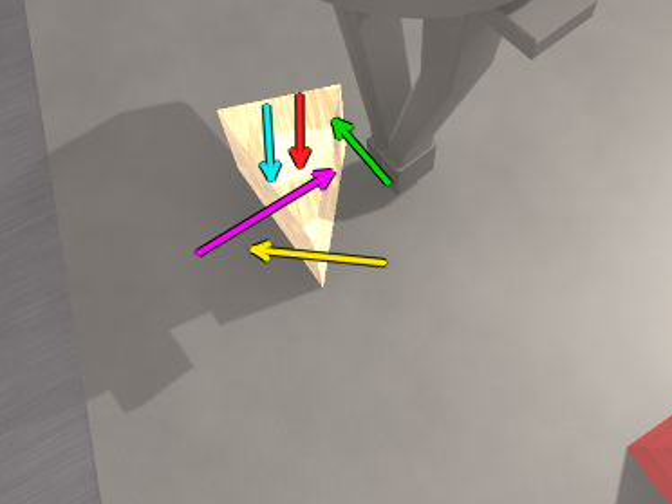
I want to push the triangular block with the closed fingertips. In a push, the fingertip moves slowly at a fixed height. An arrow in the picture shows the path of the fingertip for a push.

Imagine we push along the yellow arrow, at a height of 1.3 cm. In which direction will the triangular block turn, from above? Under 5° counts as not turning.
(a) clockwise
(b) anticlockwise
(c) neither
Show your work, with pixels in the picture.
The push goes from [384, 262] to [253, 249].
In the picture, it goes mostly left.
The center of mass is at [296, 171]. Projected to the push's height, it's at [298, 181].
The push's line passes below the center of mass.
Pushing left, below the center of mass, turns it clockwise.
Answer: a
